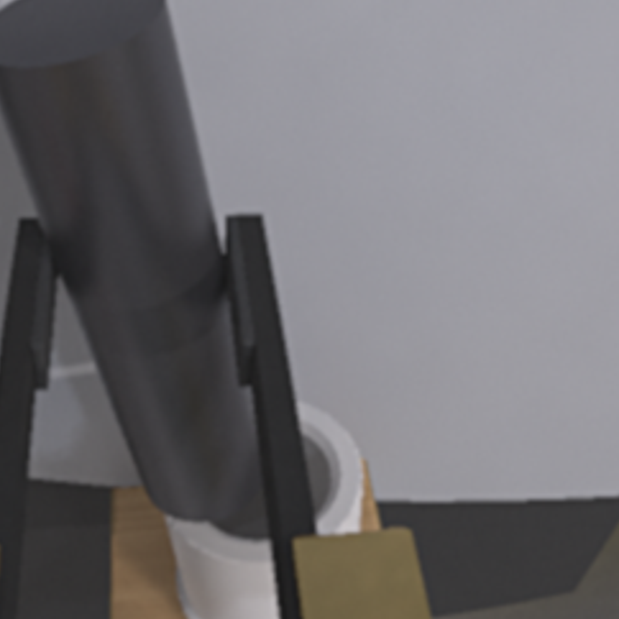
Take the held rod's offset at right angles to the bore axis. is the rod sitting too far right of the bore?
no
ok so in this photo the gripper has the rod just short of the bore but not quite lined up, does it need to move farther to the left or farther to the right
farther to the right
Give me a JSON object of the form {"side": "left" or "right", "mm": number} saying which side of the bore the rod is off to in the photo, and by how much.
{"side": "left", "mm": 11.8}
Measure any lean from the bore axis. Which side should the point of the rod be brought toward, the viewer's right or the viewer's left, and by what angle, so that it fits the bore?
The viewer's left, 4°
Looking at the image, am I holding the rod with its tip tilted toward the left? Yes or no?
No
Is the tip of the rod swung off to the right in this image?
Yes.
